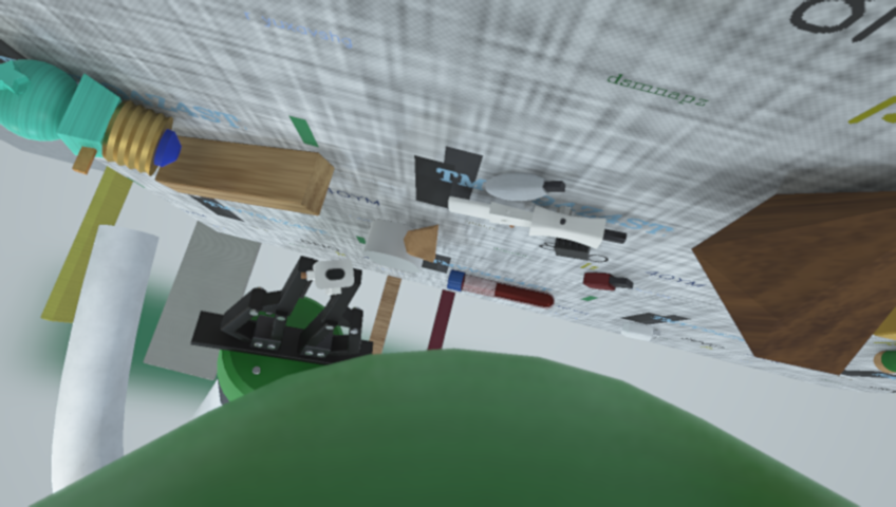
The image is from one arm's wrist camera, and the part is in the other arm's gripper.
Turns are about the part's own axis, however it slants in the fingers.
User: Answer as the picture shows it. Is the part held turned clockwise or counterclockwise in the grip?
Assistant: counterclockwise

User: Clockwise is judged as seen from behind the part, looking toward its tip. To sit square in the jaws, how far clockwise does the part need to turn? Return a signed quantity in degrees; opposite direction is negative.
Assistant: -18.6

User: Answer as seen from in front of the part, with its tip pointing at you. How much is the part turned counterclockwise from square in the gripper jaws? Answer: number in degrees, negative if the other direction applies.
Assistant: 18.6

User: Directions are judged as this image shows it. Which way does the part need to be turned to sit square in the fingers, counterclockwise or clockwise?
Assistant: clockwise
